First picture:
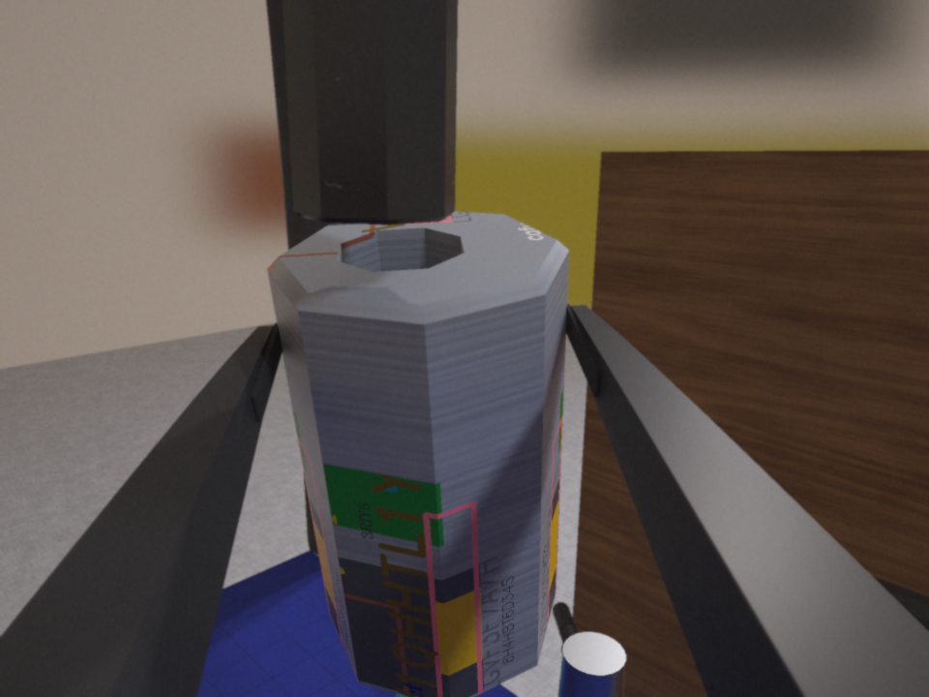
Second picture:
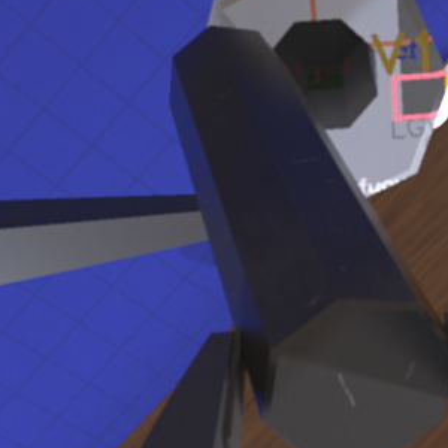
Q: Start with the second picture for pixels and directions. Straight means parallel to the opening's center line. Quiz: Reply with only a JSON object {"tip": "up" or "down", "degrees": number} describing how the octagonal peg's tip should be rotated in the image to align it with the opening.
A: {"tip": "down", "degrees": 3.4}
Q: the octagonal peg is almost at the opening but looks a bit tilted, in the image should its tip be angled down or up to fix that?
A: its tip should be angled down.
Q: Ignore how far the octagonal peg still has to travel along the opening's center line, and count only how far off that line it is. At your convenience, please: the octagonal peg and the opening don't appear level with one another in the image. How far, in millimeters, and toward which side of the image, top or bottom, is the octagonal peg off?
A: Toward the top, 2 mm
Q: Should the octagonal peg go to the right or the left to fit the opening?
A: It should go to the right.
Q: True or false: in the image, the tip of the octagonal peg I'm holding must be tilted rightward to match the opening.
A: True
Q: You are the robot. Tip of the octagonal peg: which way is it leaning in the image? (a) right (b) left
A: b
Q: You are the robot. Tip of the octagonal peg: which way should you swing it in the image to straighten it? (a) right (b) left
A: a
